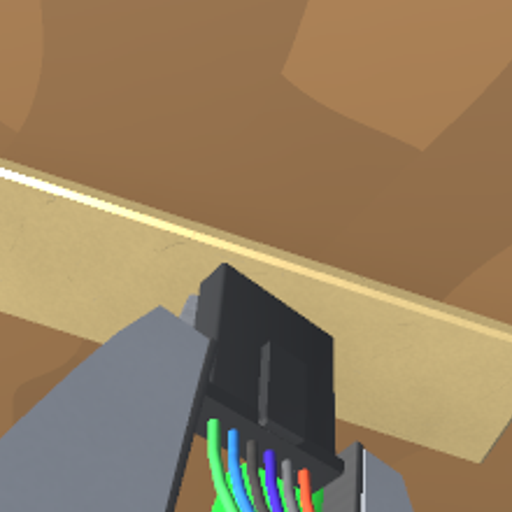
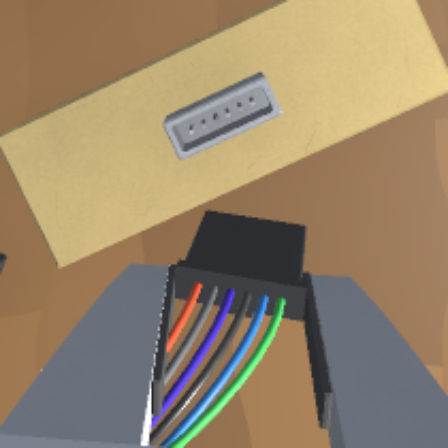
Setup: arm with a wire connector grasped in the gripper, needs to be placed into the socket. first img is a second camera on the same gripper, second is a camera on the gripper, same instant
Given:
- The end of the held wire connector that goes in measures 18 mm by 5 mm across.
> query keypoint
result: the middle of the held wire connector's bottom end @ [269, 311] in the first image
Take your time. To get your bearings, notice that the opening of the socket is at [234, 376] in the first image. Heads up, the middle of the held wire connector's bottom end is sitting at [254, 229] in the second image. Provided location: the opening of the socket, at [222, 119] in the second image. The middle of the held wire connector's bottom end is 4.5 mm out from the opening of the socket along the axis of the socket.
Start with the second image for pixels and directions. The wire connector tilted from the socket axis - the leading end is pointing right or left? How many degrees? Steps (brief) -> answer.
Leading end at [254, 229]
20 mm back along its center line: [240, 287]
If it were straight, that would be at [261, 270]
The difference has a component of 21.3 px left
At about 6.68 px/mm, that's 21.3 / 6.68 = 3.2 mm
Its back end leans asin(3.2 / 20) = 9° that way, so its leading end points right
Answer: 9° right

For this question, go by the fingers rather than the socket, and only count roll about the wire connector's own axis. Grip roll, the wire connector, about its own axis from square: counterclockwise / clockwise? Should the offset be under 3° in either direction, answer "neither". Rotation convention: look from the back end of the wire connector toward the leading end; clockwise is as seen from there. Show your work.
Across its leading end, its midline runs from [204, 221] to [305, 238]
Square in the fingers, that would run from [204, 223] to [305, 235]
So it's rolled about 2° clockwise
Answer: neither

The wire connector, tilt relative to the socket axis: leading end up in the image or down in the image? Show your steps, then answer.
Leading end at [254, 229]
20 mm back along its center line: [240, 287]
If it were straight, that would be at [261, 270]
The difference has a component of 19.1 px down in the image
At about 6.48 px/mm, that's 19.1 / 6.48 = 2.9 mm
Its back end leans asin(2.9 / 20) = 8° that way, so its leading end points up in the image
Answer: up

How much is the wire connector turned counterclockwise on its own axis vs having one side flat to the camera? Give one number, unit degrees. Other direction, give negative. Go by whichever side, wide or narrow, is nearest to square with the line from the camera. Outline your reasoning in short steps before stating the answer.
Across its leading end, its midline runs from [204, 221] to [305, 238]
Square to the camera, that would run from [205, 216] to [304, 243]
So it's rolled about 7° counterclockwise
Answer: 7

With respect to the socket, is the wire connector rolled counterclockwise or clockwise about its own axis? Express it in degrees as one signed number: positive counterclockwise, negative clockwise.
-31

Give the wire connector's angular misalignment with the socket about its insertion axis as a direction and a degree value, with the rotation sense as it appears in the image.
clockwise 31 deg

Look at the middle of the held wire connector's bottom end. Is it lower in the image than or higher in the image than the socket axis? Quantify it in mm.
19.1 mm lower

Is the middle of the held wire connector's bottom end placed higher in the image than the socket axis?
no

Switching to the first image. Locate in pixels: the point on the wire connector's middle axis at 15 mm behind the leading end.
[263, 401]

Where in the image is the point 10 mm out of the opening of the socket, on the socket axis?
[214, 428]

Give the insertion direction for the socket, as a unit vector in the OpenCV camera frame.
[0.21, -0.75, 0.62]

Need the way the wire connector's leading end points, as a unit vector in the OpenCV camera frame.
[-0.01, -0.76, 0.65]

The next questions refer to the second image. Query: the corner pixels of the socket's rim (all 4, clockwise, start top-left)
[170, 126], [261, 84], [274, 110], [183, 152]

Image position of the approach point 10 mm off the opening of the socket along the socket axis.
[222, 127]

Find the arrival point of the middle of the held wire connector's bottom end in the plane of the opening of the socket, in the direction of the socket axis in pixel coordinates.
[252, 222]

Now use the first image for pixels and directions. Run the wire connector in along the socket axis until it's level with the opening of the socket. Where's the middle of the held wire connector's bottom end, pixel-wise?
[278, 287]
